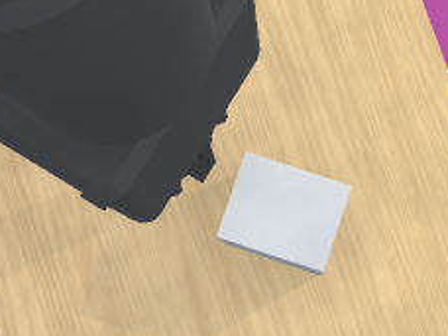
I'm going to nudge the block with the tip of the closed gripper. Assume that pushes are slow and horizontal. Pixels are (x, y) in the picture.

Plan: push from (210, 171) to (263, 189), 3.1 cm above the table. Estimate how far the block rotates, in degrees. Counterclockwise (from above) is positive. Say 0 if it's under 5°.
-16
